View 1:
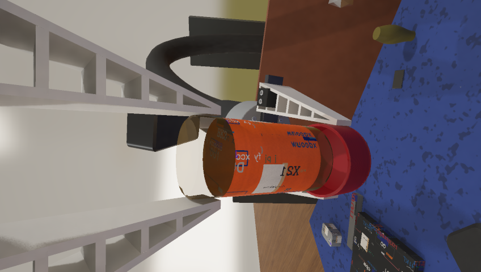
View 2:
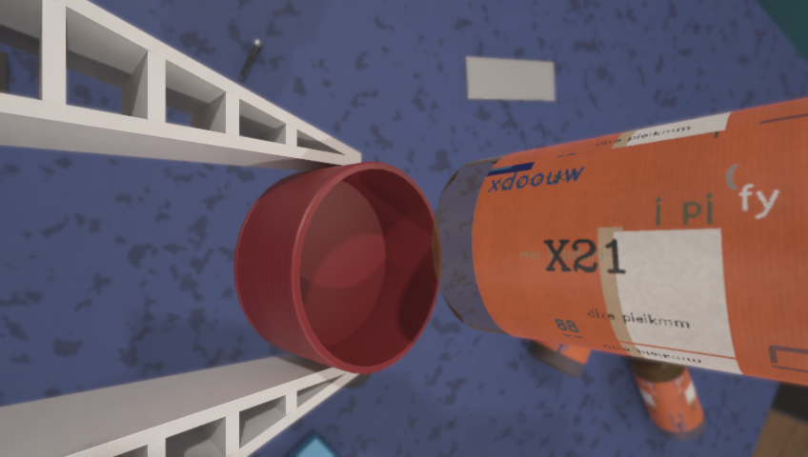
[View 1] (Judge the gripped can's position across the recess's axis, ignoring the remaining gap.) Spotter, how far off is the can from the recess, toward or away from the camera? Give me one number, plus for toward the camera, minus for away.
+12.1 mm

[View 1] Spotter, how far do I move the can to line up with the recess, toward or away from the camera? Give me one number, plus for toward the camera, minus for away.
-12.1 mm

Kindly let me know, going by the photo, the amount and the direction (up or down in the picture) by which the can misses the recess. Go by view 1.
Up, 1.5 mm

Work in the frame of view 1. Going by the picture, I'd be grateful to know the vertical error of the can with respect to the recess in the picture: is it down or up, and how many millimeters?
Up, 1.5 mm

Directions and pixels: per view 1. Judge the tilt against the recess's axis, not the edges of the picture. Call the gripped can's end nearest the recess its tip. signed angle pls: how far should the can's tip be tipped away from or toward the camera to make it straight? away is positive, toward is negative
+4°

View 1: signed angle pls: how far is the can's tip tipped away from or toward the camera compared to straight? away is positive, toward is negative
-4°

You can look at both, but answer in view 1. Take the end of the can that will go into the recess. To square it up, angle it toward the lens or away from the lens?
Away from the lens

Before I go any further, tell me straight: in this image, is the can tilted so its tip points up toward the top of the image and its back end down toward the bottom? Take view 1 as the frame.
No
